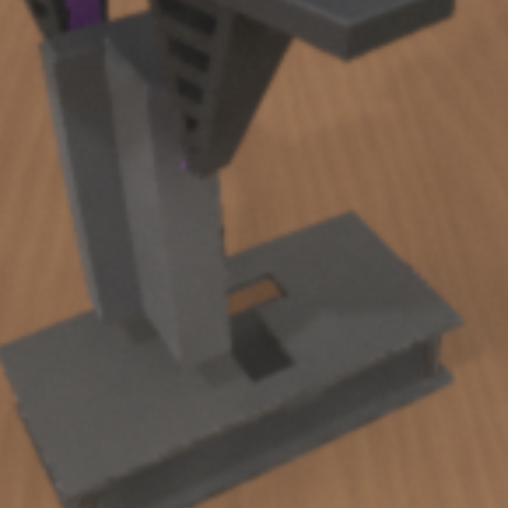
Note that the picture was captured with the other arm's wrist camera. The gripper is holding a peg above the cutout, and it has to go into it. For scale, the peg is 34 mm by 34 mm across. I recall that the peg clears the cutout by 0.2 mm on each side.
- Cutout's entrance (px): (243, 332)
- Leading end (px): (177, 319)
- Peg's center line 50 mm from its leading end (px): (155, 148)
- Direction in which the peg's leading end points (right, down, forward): [-0.04, 0.68, 0.73]
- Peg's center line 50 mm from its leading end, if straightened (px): (155, 148)
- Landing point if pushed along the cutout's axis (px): (183, 356)
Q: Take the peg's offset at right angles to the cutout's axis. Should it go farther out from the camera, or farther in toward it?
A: Farther out from the camera, 6 mm.
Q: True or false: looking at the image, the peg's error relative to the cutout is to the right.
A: False
